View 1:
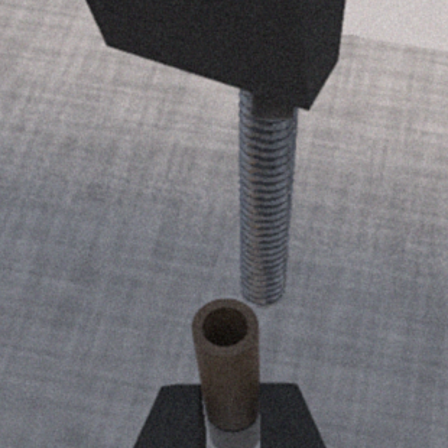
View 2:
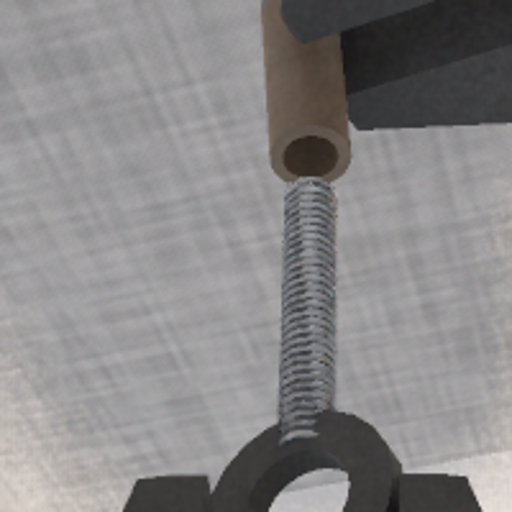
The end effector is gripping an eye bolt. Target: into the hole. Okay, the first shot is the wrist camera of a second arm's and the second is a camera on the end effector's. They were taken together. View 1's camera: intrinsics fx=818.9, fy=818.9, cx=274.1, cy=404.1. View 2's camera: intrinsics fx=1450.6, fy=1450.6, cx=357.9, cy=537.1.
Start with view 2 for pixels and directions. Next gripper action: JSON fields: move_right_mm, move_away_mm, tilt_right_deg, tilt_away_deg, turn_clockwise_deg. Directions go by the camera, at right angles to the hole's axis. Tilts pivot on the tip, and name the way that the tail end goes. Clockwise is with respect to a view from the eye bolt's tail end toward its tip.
{"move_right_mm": 0.2, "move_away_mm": 4.9, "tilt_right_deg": 4, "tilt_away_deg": 0, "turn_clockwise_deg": 0}

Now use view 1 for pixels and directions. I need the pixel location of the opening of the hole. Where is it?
(225, 326)

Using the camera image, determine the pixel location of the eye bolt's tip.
(262, 291)

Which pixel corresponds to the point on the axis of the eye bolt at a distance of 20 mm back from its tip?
(267, 151)

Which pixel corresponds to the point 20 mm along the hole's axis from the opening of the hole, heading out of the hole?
(214, 221)

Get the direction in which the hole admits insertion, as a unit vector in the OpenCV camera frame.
[0.00, 0.43, 0.90]

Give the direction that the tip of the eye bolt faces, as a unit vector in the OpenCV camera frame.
[-0.03, 0.49, 0.87]

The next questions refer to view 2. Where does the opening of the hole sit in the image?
(310, 157)

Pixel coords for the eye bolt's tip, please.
(311, 194)

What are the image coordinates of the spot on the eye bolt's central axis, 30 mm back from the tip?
(306, 461)

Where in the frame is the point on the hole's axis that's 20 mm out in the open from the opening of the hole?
(322, 311)

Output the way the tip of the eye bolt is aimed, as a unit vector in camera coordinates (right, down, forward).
[0.00, -0.85, 0.53]

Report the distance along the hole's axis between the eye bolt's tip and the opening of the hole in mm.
10 mm

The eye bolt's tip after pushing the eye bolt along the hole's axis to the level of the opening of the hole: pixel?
(305, 119)

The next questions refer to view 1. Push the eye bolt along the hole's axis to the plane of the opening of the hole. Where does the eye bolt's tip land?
(263, 338)
